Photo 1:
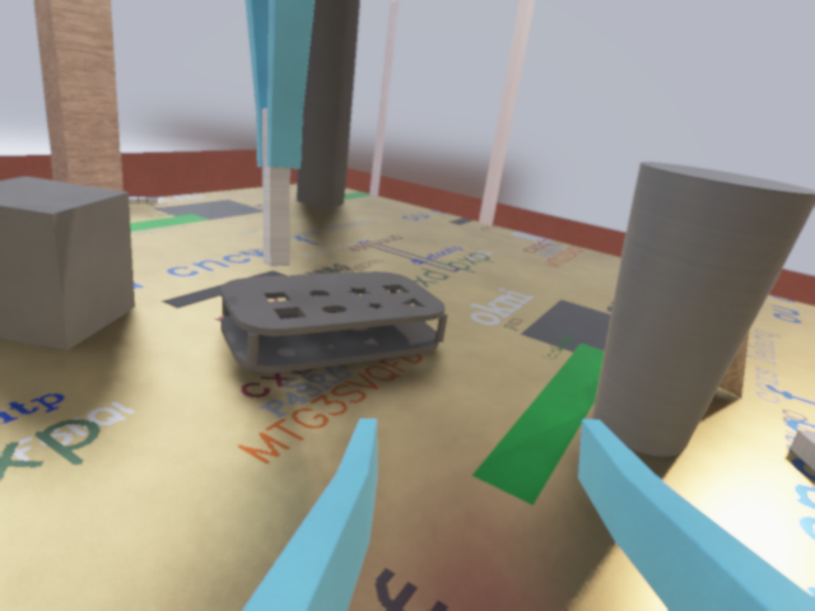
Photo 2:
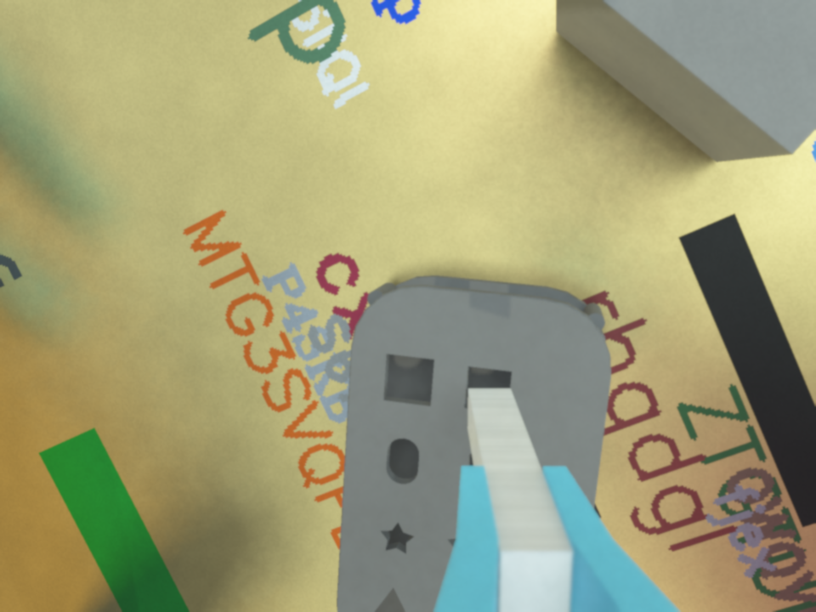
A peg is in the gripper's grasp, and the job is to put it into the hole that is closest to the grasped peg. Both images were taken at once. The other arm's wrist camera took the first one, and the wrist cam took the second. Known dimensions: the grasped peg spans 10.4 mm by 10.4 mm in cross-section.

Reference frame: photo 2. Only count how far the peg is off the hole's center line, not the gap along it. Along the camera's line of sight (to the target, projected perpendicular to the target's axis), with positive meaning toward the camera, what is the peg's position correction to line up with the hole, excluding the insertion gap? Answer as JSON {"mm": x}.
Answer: {"mm": -1}

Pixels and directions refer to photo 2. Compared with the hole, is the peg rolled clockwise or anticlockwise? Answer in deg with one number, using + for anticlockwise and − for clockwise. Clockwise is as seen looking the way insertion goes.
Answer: 4

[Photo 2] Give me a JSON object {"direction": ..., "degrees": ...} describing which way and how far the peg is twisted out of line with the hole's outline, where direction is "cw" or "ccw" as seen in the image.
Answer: {"direction": "ccw", "degrees": 4}

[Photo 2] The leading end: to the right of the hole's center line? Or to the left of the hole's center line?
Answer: Right

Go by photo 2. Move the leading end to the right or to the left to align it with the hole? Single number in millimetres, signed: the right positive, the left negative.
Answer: -2

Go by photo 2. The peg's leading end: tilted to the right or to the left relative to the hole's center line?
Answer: Left

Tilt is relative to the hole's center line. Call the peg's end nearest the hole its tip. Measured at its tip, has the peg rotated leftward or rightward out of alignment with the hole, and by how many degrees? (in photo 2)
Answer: Leftward, 10°
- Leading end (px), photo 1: (276, 264)
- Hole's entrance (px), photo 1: (277, 296)
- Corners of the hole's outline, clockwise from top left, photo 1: (263, 293), (284, 291), (291, 300), (269, 301)
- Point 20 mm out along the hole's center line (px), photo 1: (278, 261)
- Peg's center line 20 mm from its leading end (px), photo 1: (276, 226)
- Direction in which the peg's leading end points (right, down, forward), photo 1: [-0.05, 0.97, 0.22]
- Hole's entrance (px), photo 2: (487, 389)
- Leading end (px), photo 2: (488, 408)
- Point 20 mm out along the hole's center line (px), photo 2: (480, 412)
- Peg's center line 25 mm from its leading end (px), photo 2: (499, 446)
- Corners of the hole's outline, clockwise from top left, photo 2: (468, 366), (511, 371), (507, 413), (464, 408)
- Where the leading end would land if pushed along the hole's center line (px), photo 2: (494, 388)
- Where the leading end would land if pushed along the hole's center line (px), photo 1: (275, 295)

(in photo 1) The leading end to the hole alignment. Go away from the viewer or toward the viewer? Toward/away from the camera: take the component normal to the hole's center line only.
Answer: Toward

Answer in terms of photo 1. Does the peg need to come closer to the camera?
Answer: Yes.

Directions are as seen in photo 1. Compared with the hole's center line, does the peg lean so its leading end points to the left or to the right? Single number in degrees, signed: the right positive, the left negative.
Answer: 3
